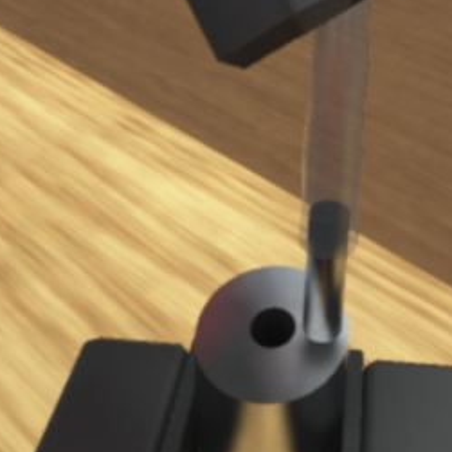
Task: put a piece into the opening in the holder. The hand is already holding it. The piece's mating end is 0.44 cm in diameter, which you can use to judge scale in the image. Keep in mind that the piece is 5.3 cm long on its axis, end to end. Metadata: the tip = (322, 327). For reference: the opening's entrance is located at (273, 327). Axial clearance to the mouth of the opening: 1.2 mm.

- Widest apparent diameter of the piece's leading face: 41 px
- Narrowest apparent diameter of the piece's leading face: 31 px
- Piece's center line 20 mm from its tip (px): (333, 143)
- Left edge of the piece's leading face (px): (301, 326)
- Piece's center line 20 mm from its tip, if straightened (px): (330, 160)
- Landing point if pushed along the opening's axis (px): (321, 336)
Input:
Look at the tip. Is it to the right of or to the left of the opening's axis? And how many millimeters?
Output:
5 mm right
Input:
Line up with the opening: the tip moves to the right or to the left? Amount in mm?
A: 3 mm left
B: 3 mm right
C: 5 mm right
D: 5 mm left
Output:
D
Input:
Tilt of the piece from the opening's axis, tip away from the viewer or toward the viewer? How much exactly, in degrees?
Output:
9° toward
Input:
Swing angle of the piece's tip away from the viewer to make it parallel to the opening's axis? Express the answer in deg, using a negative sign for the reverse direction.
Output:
+9
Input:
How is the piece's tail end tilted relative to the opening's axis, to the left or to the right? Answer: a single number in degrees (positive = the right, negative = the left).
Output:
+1
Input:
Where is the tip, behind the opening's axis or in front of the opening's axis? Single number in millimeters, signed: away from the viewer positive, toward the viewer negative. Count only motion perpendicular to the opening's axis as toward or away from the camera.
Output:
-1
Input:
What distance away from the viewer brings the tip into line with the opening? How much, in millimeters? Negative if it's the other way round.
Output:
+1
